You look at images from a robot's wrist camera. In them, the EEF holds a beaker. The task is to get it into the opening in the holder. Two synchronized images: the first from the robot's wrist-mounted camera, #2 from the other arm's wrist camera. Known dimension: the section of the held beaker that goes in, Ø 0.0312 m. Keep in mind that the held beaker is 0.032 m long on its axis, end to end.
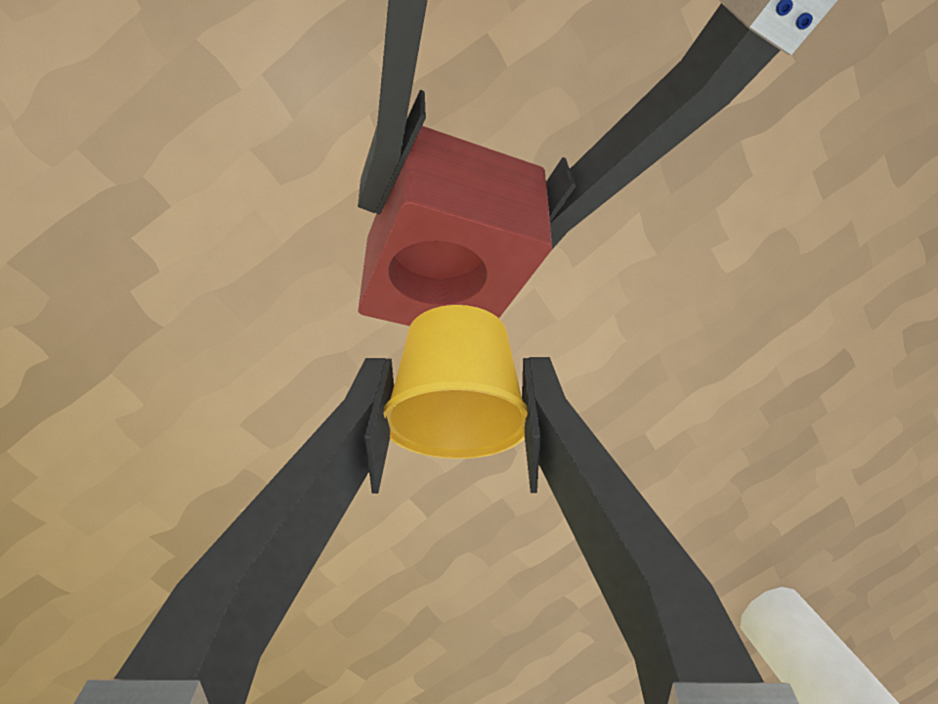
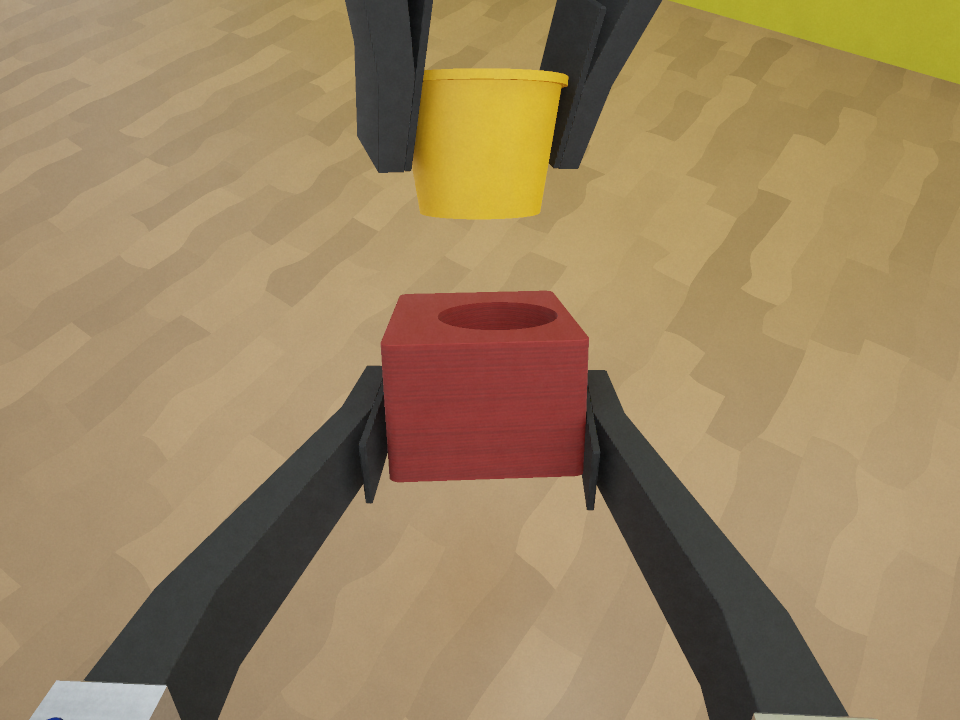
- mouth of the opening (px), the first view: (437, 274)
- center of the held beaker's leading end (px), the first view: (457, 336)
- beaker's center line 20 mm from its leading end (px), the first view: (456, 391)
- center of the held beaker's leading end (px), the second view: (480, 212)
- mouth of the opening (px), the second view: (497, 314)
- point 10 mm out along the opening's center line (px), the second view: (497, 280)
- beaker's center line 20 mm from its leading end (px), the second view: (479, 130)
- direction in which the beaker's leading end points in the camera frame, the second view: [0.00, 0.94, 0.34]
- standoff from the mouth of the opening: 29.5 mm
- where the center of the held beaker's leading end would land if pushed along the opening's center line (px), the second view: (481, 321)
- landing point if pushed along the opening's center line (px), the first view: (459, 264)
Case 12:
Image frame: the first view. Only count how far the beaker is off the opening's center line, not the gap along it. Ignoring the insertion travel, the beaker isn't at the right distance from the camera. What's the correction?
Move it farther from the camera.
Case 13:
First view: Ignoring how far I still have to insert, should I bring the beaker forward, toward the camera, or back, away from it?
I should bring it back.
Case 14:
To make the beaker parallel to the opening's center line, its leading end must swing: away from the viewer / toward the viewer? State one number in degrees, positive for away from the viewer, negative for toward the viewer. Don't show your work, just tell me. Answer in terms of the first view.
-2
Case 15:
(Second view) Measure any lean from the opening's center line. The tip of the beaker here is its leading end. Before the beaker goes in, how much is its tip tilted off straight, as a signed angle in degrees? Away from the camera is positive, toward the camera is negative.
+2°
